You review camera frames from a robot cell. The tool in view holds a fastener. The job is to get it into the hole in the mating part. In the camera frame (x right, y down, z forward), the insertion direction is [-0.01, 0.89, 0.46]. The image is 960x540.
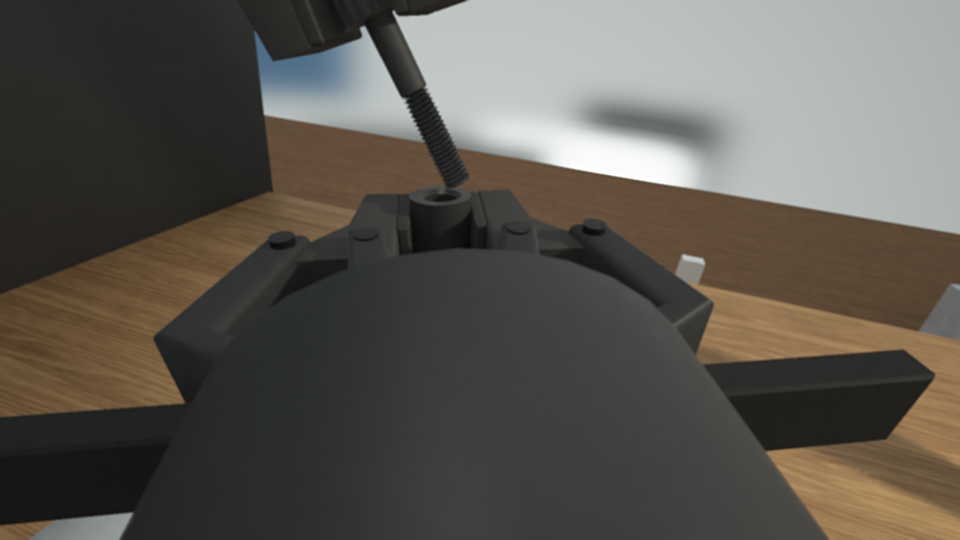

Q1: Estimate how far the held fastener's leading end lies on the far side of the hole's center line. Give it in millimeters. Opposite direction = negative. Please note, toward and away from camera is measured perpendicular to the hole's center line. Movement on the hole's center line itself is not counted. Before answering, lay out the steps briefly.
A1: Leading end at (458,182), hole at (440,195)
Gap along the axis ≈ 3.1 mm
Pushed straight in, it lands at (458,196)
Its miss has a component of 1.3 px towards the camera
Scale that way ≈ 1.43 px/mm
Offset = 1.3 / 1.43 = 0.9 mm
Final answer: -0.9

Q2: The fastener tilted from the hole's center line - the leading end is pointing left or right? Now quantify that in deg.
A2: 25° right

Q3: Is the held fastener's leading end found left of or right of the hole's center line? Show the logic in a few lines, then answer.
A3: Leading end at (458,182), hole at (440,195)
Gap along the axis ≈ 3.1 mm
Pushed straight in, it lands at (458,196)
Its miss has a component of 18.1 px right
Scale that way ≈ 4.51 px/mm
Offset = 18.1 / 4.51 = 4.0 mm
Final answer: Right
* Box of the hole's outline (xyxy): [423, 190, 456, 200]
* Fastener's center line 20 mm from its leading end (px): (415,93)
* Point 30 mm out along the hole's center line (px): (435,44)
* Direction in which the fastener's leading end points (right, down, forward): [0.41, 0.80, 0.43]
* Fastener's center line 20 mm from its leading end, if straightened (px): (457,83)
